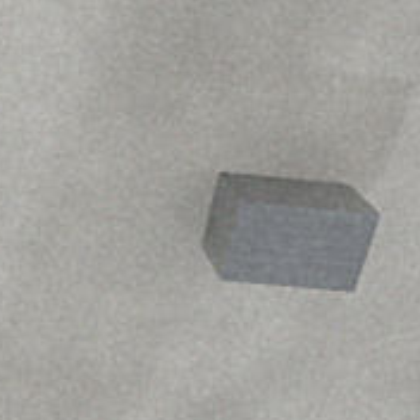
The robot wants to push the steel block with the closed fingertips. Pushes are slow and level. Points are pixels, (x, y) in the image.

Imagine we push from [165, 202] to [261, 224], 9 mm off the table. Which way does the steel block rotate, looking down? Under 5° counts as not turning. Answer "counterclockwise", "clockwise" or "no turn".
no turn
